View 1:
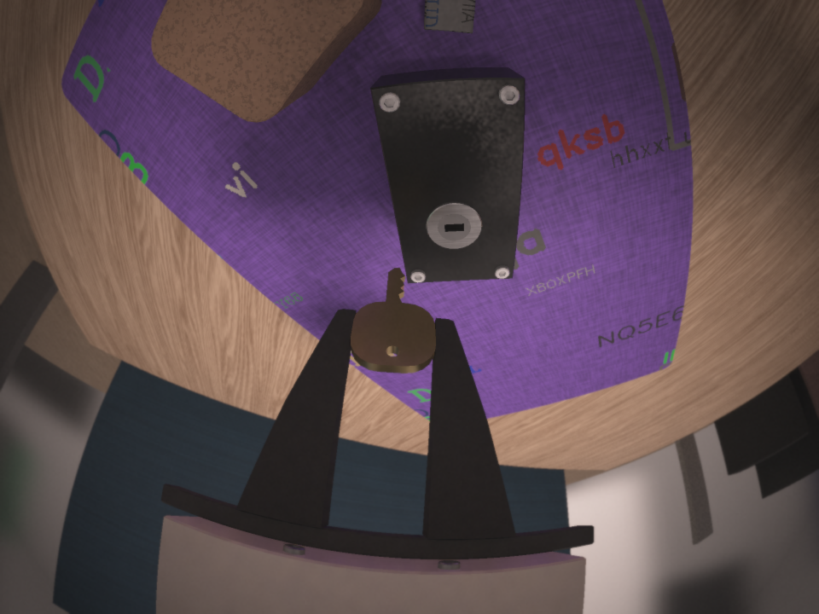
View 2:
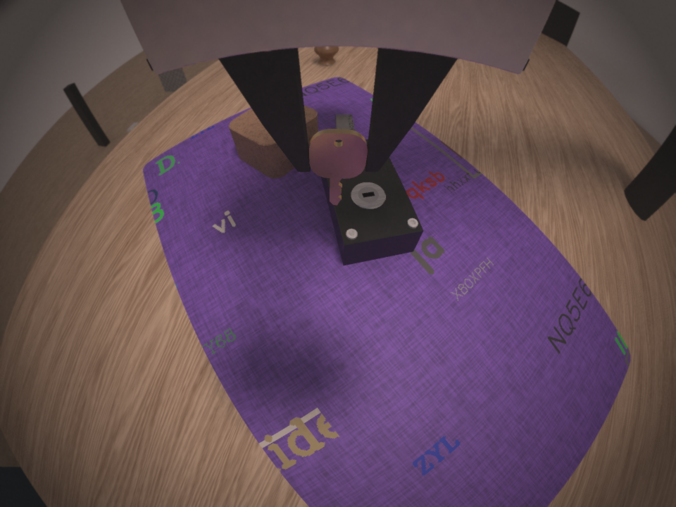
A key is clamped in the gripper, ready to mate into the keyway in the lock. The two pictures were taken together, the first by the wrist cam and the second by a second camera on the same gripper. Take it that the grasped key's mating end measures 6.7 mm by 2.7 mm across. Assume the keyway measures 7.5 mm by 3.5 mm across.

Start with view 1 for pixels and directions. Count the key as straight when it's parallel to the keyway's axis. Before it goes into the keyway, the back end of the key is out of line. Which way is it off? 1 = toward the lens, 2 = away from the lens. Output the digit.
1

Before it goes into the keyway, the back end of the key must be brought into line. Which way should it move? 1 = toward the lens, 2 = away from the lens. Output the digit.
2

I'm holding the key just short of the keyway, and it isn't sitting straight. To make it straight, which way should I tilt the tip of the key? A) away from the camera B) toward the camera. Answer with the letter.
B

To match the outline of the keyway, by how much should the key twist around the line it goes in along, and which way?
Anticlockwise, 12°.

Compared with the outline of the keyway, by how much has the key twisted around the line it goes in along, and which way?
Clockwise, 12°.

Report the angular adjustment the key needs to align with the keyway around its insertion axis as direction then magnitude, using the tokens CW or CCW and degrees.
CCW 12

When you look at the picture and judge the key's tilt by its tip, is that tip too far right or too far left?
The tip is too far left.

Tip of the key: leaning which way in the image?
Left

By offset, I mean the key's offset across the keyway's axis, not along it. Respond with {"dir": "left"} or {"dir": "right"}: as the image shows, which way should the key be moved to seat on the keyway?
{"dir": "right"}

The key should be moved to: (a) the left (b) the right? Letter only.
b

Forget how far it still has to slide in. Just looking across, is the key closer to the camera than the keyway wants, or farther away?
farther away

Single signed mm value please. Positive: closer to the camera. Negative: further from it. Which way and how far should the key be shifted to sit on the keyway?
14
